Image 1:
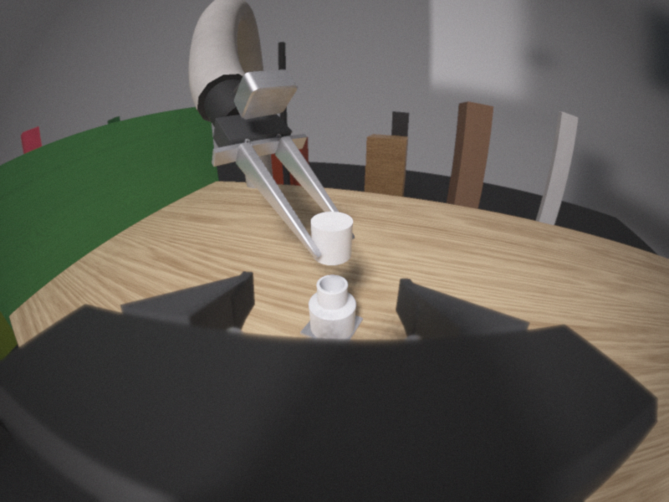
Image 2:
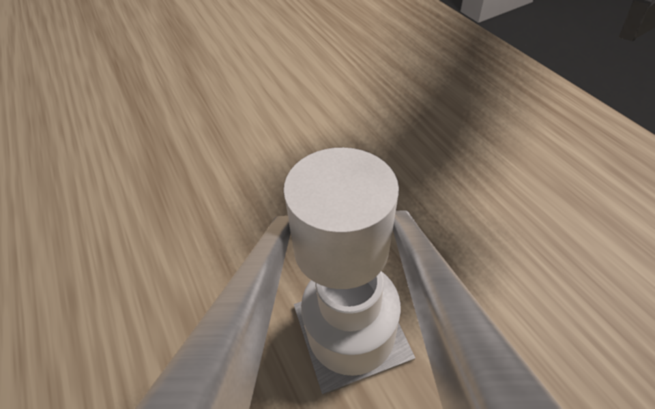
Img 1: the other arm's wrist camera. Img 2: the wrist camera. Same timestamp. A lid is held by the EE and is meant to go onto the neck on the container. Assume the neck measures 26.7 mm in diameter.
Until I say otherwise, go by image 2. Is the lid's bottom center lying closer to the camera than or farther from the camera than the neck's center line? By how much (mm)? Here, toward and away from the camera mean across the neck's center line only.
closer, 2.3 mm
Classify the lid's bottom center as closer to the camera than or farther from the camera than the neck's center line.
closer
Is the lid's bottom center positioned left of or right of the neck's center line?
left
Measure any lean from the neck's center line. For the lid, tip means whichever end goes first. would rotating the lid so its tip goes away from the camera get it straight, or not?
yes
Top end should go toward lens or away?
toward
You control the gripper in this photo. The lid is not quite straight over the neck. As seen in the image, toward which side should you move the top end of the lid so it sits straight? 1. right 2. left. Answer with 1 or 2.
2
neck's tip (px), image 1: (332, 283)
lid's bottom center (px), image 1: (331, 253)
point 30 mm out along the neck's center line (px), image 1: (332, 253)
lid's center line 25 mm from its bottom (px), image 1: (331, 226)
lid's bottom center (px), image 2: (341, 247)
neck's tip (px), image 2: (349, 280)
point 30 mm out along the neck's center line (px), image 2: (347, 237)
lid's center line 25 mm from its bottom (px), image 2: (341, 197)
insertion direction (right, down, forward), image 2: [0.06, 0.61, 0.79]
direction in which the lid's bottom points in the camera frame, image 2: [0.03, 0.65, 0.76]
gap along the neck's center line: 28.1 mm
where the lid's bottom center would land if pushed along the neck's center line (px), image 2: (343, 285)
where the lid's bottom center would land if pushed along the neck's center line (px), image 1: (332, 281)
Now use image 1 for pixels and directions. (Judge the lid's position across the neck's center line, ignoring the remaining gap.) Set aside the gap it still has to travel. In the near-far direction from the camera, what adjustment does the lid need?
Move it nearer the camera.
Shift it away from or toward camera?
Toward
